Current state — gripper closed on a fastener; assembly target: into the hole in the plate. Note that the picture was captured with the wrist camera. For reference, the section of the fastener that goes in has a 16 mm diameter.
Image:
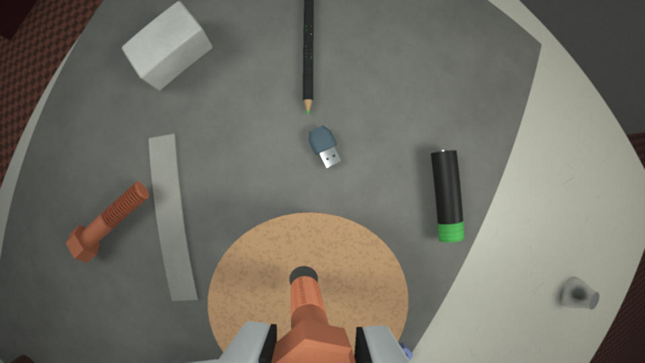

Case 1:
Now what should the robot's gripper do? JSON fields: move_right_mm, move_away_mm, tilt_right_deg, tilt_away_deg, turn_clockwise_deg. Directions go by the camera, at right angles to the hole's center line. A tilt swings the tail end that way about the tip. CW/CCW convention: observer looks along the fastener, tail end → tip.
{"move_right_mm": 0.1, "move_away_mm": -0.5, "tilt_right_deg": 0, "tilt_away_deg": 0, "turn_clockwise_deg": 0}

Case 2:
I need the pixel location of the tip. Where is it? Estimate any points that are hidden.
(304, 288)

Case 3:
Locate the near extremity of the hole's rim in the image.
(301, 266)

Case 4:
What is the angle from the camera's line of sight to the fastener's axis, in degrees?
19.8 deg

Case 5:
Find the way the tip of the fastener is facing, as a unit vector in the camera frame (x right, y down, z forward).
[-0.10, 0.00, 1.00]

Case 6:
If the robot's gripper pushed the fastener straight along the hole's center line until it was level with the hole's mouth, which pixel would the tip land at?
(303, 280)

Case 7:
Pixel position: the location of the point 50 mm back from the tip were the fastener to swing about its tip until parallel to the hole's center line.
(310, 329)
